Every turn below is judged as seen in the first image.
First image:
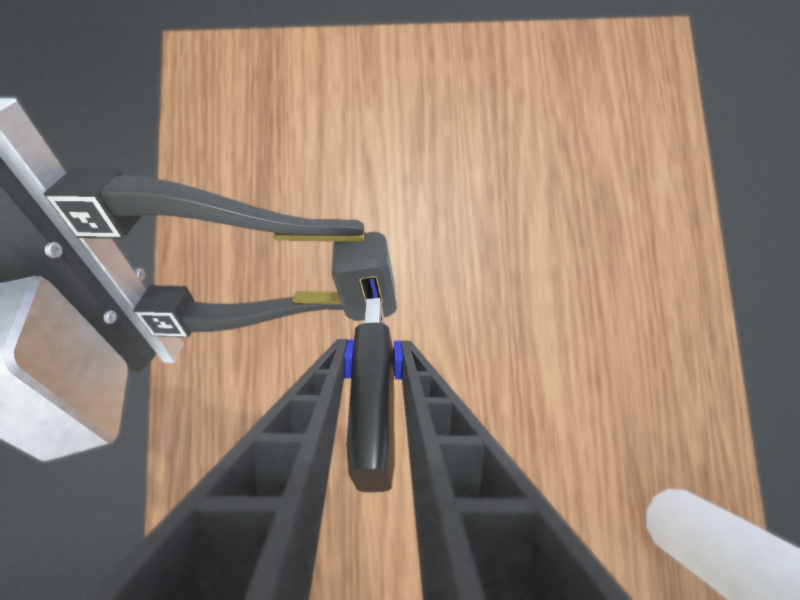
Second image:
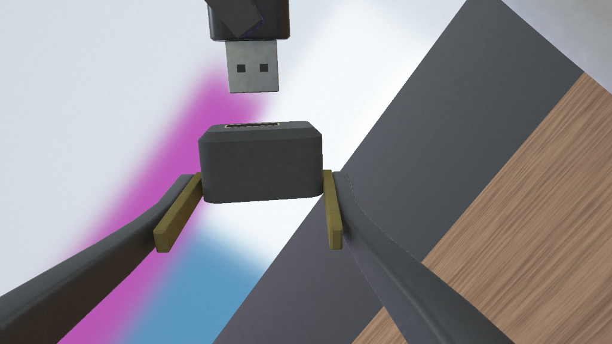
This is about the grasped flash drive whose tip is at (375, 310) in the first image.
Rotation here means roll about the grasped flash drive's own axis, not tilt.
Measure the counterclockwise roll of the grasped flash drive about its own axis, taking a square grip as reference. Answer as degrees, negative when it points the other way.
9.6
